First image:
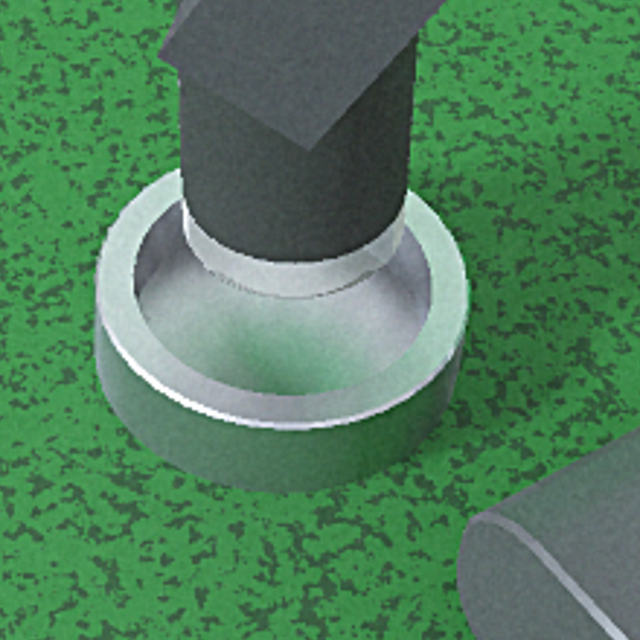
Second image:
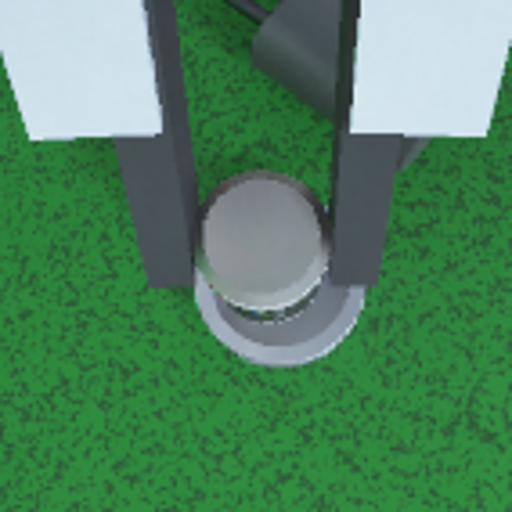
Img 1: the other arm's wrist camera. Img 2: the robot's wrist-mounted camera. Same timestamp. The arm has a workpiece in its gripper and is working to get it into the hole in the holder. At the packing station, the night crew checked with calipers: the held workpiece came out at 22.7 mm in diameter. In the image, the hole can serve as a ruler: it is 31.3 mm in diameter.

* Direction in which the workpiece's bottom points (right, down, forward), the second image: [-0.02, -0.05, 1.00]
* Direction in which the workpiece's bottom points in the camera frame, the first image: [0.07, 0.61, 0.79]
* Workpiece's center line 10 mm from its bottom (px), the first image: (294, 160)
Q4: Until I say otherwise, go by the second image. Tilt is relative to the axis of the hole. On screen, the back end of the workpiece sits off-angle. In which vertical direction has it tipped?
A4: Down
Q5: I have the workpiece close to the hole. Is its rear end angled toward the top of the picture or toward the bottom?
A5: Bottom
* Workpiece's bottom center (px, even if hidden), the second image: (268, 272)
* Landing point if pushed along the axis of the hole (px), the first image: (289, 264)
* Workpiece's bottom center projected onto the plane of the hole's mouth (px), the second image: (269, 276)
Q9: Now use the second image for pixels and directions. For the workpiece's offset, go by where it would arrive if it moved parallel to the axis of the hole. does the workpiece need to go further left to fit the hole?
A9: no
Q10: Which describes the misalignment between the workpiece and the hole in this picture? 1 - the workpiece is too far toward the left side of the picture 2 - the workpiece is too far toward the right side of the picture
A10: 1
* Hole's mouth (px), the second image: (279, 277)
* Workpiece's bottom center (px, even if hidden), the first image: (293, 229)
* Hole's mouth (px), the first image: (282, 279)
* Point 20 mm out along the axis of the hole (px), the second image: (277, 260)
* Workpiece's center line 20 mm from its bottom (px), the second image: (266, 259)
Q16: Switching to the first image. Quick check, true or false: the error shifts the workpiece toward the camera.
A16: False
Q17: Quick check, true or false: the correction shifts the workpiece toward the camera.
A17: True
